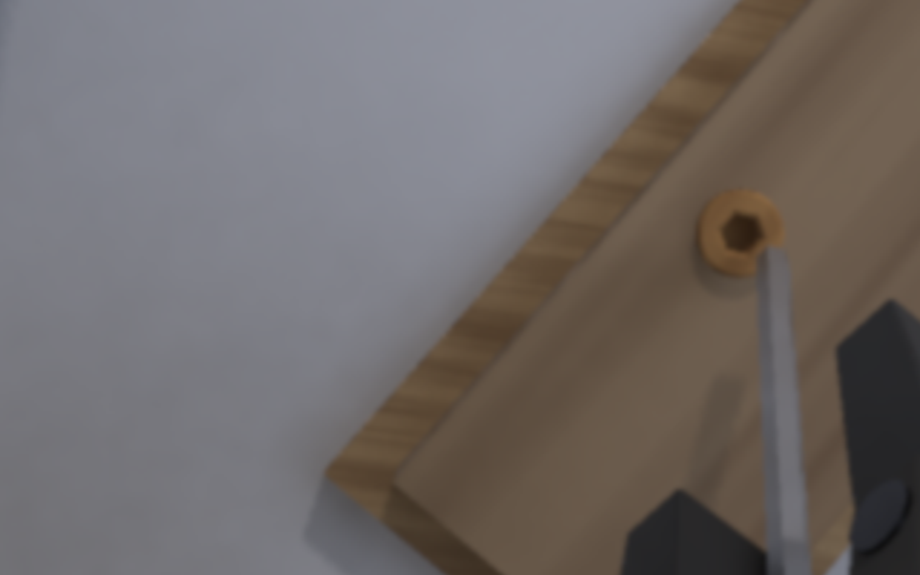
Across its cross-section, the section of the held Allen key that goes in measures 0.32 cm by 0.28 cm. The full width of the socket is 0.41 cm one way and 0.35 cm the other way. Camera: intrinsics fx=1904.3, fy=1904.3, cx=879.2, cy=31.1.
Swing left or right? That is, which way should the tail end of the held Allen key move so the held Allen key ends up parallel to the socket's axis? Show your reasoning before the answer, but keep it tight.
Tip at (772, 259)
30 mm back along its center line: (783, 454)
If it were straight, that would be at (826, 282)
The difference has a component of 36.0 px left
At about 12.82 px/mm, that's 36.0 / 12.82 = 2.8 mm
Its tail end leans asin(2.8 / 30) = 5° that way, so its tip points right
Answer: right
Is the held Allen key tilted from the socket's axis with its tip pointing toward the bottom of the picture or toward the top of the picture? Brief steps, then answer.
Tip at (772, 259)
30 mm back along its center line: (783, 454)
If it were straight, that would be at (826, 282)
The difference has a component of 176.0 px toward the bottom of the picture
At about 13.08 px/mm, that's 176.0 / 13.08 = 13.5 mm
Its tail end leans asin(13.5 / 30) = 27° that way, so its tip points toward the top of the picture
Answer: up
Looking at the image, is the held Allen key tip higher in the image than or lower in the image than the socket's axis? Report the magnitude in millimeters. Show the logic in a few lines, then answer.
Tip at (772, 259), socket at (741, 234)
Gap along the axis ≈ 4.3 mm
Pushed straight in, it lands at (766, 256)
Its miss has a component of 22.6 px toward the bottom of the picture
Scale that way ≈ 10.67 px/mm
Offset = 22.6 / 10.67 = 2.1 mm
Answer: lower, 2.1 mm
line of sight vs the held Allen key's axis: 30 degrees
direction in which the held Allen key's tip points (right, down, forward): [-0.08, -0.40, 0.91]
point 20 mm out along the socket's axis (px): (770, 245)
